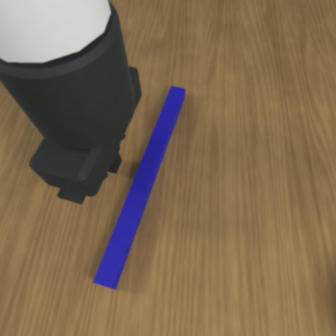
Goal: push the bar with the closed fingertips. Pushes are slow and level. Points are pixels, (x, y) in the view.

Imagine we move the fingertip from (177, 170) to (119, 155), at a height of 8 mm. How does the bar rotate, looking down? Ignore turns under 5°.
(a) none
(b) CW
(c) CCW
c
